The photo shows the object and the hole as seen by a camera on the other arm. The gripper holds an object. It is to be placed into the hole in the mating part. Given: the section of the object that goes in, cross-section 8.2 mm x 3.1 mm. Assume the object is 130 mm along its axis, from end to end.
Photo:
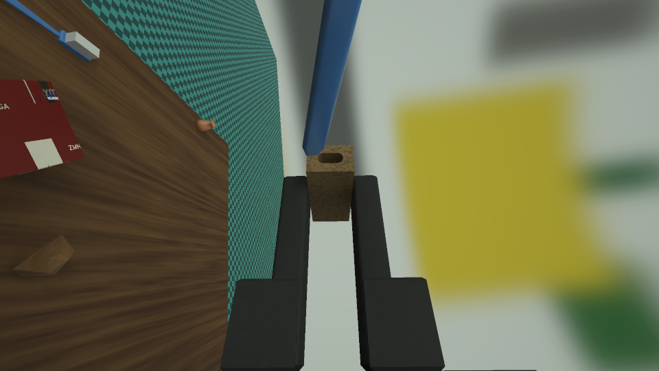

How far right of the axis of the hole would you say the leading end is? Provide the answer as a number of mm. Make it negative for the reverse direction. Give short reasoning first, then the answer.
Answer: Leading end at [312, 153], hole at [330, 157]
Gap along the axis ≈ 8.3 mm
Pushed straight in, it lands at [313, 167]
Its miss has a component of 17.3 px left
Scale that way ≈ 2.49 px/mm
Offset = 17.3 / 2.49 = 6.9 mm
Answer: -6.9
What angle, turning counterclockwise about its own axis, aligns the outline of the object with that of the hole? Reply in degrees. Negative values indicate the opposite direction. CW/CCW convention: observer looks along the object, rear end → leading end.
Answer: -12
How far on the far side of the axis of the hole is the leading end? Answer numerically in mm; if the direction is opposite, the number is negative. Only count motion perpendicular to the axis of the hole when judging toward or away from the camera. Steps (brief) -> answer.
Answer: Leading end at [312, 153], hole at [330, 157]
Gap along the axis ≈ 8.3 mm
Pushed straight in, it lands at [313, 167]
Its miss has a component of 9.1 px closer to the camera
Scale that way ≈ 1.93 px/mm
Offset = 9.1 / 1.93 = 4.7 mm
Answer: -4.7
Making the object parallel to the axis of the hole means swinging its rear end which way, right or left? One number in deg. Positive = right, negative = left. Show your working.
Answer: Leading end at [312, 153]
30 mm back along its center line: [326, 82]
If it were straight, that would be at [305, 80]
The difference has a component of 21.4 px right
At about 3.63 px/mm, that's 21.4 / 3.63 = 5.9 mm
Its rear end leans asin(5.9 / 30) = 11° that way, so its leading end points left
Answer: -11
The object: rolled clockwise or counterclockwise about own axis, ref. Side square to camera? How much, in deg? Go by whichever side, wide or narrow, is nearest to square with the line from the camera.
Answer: 18 degrees counterclockwise
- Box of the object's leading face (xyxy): [305, 151, 318, 155]
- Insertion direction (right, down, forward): [0.01, 0.57, 0.82]
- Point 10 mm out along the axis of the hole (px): [330, 140]
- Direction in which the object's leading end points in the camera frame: [-0.19, 0.56, 0.81]
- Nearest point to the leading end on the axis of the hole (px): [330, 143]
